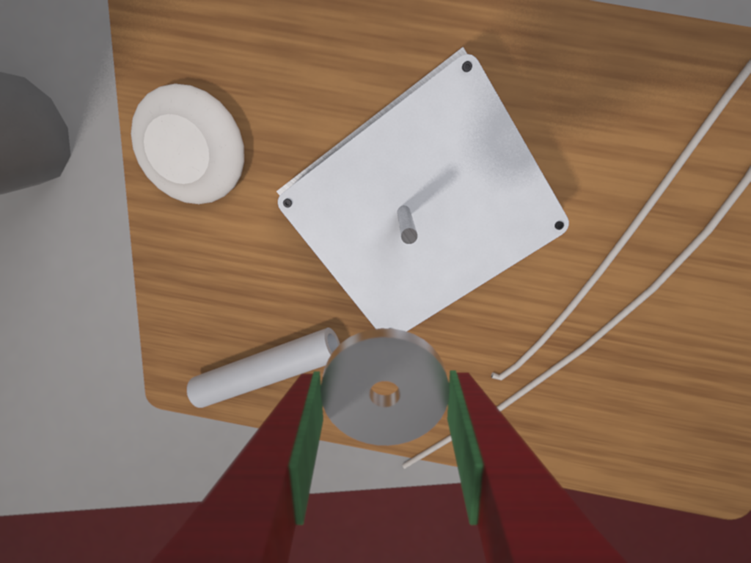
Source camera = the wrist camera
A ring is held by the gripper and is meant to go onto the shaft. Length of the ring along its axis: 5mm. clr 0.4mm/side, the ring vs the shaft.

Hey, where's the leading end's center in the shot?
(384, 382)

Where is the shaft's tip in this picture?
(409, 236)

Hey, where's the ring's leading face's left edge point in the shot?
(323, 388)

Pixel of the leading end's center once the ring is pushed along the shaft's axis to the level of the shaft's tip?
(383, 277)

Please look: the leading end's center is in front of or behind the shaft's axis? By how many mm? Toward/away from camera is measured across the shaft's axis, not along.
16.9 mm behind

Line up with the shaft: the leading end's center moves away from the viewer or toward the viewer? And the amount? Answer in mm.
16.9 mm toward
